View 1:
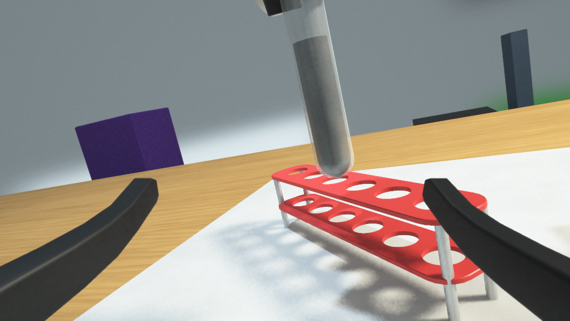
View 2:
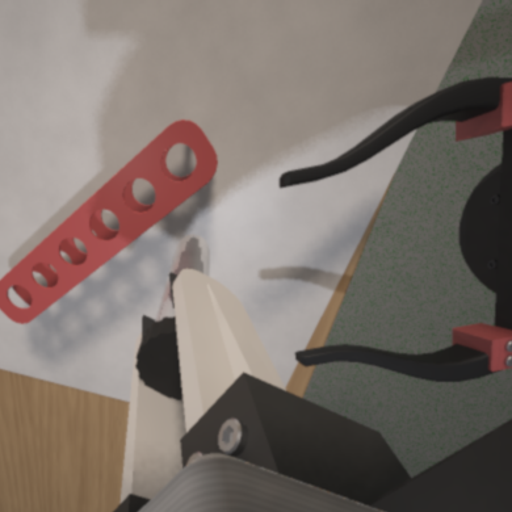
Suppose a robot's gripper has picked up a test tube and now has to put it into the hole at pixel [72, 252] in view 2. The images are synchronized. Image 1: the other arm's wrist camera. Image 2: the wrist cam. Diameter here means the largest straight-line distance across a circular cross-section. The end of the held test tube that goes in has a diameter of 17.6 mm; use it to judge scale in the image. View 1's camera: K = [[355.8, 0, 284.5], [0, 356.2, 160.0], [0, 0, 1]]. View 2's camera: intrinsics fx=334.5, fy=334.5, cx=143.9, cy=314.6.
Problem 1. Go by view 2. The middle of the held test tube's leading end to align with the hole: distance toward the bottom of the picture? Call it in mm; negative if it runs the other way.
13.2
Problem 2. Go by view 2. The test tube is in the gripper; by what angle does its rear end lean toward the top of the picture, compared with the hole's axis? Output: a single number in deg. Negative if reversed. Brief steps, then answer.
Tip at (192,246)
50 mm back along its center line: (188,281)
If it were straight, that would be at (189,280)
The difference has a component of 0.8 px toward the bottom of the picture
At about 2.24 px/mm, that's 0.8 / 2.24 = 0.4 mm
Its rear end leans asin(0.4 / 50) = 0° that way
So: 0
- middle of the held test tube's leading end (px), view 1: (338,177)
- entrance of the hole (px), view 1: (334,179)
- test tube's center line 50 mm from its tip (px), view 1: (315,66)
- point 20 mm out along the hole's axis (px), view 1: (328,151)
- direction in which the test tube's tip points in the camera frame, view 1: [0.22, 0.96, 0.17]
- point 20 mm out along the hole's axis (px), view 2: (61,261)
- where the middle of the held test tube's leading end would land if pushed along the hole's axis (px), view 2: (194,236)
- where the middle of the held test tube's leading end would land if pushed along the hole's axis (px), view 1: (346,221)
